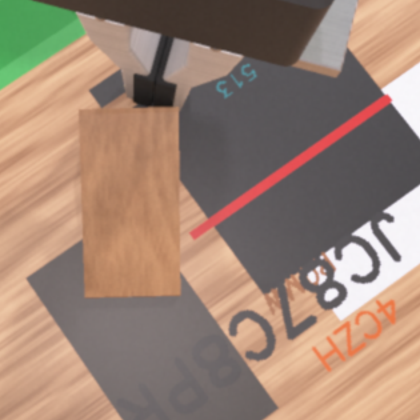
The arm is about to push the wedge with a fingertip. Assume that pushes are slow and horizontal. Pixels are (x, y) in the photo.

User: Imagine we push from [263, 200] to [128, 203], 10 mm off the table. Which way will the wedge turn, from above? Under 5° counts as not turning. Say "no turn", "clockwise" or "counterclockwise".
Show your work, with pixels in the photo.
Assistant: In the photo, it goes mostly left.
The center of mass is at [129, 184].
The push's line passes below the center of mass.
Pushing left, below the center of mass, turns it clockwise.
Answer: clockwise
